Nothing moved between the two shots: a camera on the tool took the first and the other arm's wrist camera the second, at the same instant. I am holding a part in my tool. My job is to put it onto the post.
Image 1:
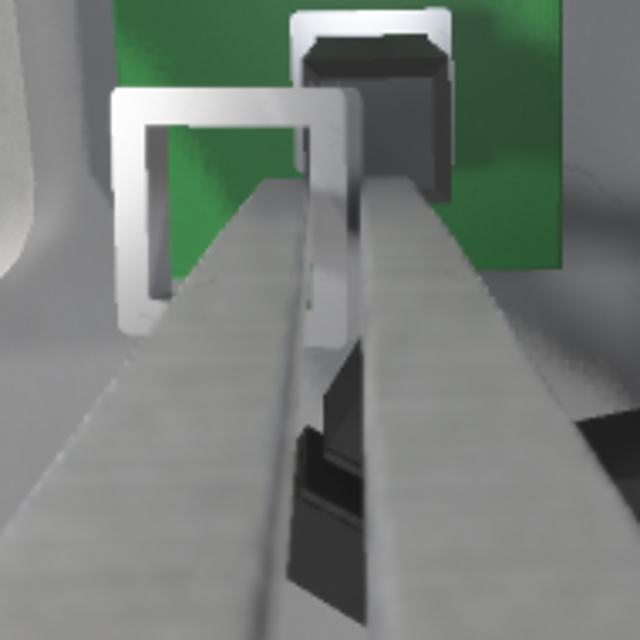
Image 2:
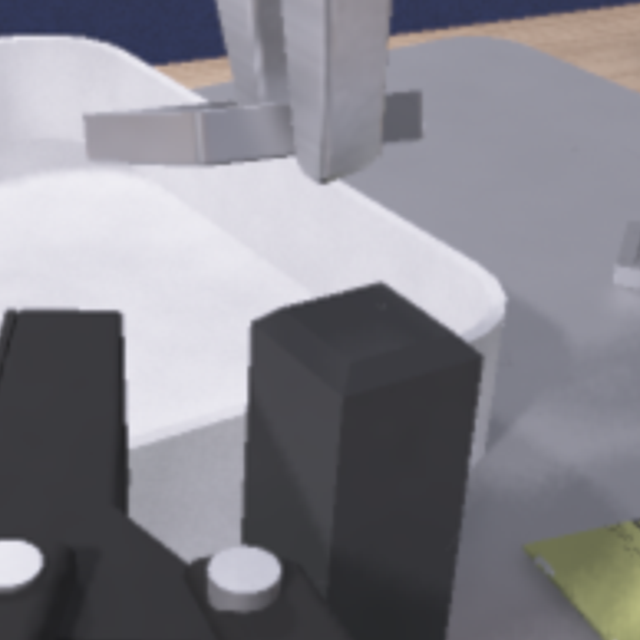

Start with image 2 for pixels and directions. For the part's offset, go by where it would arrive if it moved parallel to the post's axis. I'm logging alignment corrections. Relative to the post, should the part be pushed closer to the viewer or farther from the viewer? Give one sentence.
It should be pushed closer to the viewer.

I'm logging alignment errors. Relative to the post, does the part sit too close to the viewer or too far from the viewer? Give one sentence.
It sits too far from the viewer.

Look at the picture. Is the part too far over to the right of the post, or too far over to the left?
left

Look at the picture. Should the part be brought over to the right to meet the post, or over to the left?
right

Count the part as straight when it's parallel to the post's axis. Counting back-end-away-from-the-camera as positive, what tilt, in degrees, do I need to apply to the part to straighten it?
-18.6 degrees

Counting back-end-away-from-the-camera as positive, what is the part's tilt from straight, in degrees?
18.6 degrees

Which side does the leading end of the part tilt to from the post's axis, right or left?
right

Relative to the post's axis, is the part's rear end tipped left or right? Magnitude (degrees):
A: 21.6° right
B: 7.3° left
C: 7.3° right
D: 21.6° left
B
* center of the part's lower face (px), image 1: (247, 211)
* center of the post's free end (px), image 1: (377, 134)
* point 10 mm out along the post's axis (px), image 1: (378, 146)
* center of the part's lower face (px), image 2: (250, 152)
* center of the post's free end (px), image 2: (367, 319)
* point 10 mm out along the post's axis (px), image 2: (375, 220)
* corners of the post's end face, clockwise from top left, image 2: (280, 306), (382, 280), (455, 332), (350, 362)
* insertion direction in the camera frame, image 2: [-0.02, 0.85, 0.53]
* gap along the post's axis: 12.8 mm
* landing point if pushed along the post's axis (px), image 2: (245, 276)
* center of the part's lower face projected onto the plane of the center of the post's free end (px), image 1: (257, 189)

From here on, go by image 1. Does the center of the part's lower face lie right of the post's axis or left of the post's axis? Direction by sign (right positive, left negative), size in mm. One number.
-12.6

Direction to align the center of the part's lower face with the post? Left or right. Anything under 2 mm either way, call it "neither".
right
